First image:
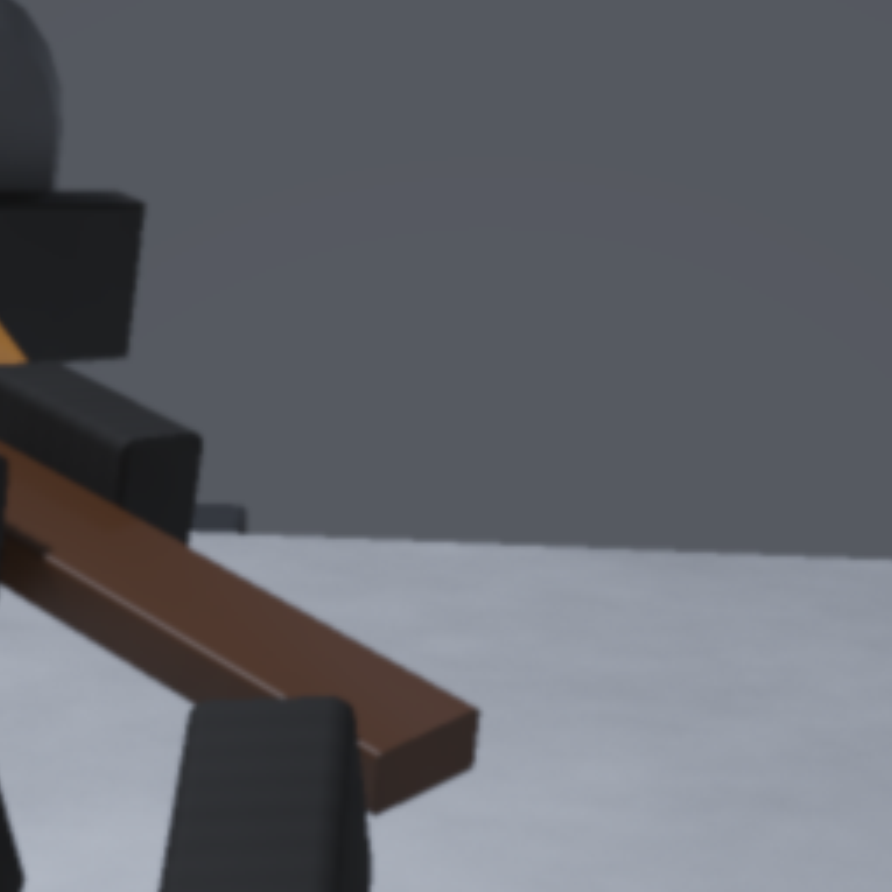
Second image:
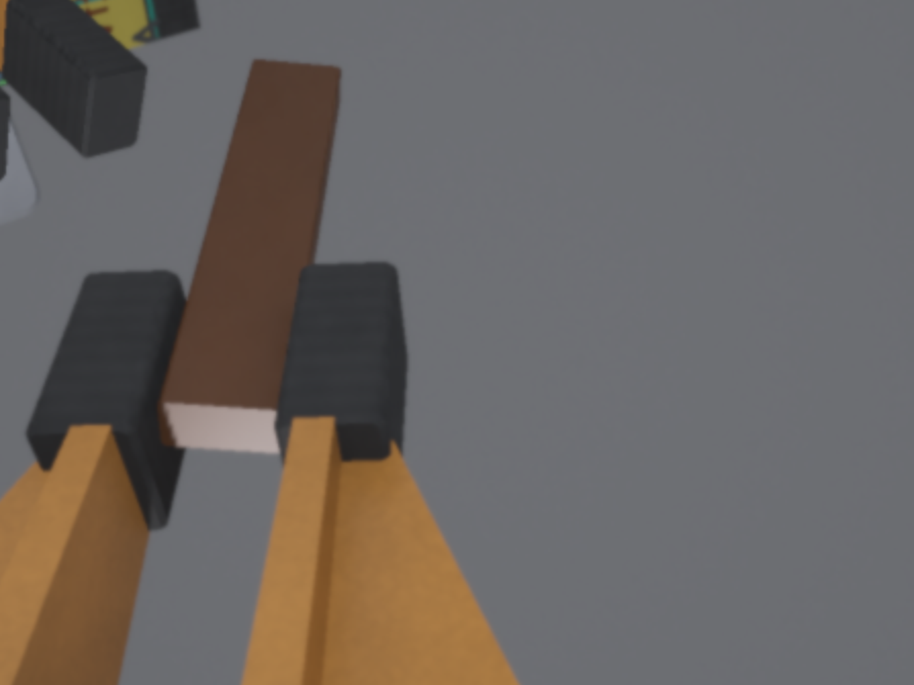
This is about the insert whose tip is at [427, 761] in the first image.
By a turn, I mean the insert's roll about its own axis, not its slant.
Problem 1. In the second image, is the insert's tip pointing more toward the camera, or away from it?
away

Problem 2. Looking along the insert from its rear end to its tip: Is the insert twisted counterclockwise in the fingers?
no

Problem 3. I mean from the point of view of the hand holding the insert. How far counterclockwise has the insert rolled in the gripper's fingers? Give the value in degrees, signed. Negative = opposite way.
-8.6
